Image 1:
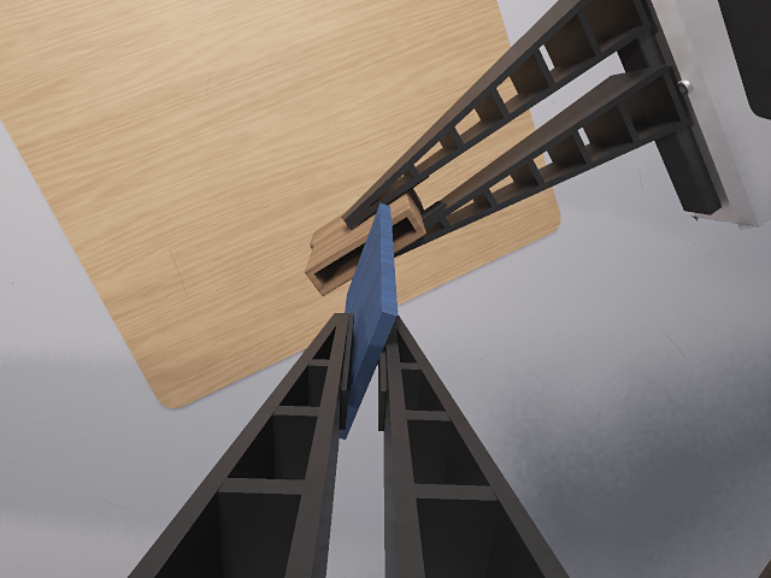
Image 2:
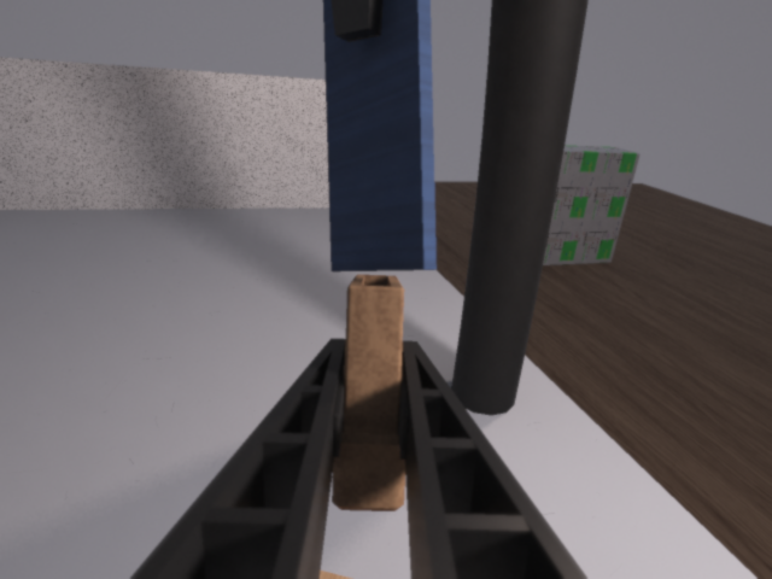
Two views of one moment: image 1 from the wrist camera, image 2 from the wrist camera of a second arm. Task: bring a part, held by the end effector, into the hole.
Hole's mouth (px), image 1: x=364, y=253
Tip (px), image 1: x=367, y=251
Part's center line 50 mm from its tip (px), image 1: x=363, y=345
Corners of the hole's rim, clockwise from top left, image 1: x=313, y=273, x=407, y=216, x=416, y=232, x=324, y=288
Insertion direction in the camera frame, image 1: [-0.01, -0.38, 0.93]
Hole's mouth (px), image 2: x=376, y=279
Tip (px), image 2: x=378, y=271
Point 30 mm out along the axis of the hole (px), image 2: x=381, y=130
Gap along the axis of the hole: 1.9 mm
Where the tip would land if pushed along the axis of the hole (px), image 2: x=378, y=280
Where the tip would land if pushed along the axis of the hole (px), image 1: x=367, y=249
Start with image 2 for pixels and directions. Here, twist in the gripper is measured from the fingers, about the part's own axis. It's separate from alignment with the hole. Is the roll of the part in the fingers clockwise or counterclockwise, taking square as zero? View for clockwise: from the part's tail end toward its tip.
Clockwise
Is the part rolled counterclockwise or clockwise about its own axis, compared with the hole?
Counterclockwise
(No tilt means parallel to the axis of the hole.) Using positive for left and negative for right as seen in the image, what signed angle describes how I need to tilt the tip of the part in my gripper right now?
4°
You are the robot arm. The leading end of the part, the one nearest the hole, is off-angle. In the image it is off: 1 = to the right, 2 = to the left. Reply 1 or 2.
1
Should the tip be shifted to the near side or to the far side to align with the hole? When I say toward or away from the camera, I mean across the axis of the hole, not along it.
Far side
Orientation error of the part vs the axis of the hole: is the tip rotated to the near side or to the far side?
Near side
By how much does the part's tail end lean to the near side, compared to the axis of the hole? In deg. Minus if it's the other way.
-2
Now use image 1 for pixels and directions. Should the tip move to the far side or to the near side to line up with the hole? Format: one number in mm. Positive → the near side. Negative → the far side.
-1.2
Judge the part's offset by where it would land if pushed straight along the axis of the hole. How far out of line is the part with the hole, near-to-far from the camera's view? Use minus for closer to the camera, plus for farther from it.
-1.2 mm
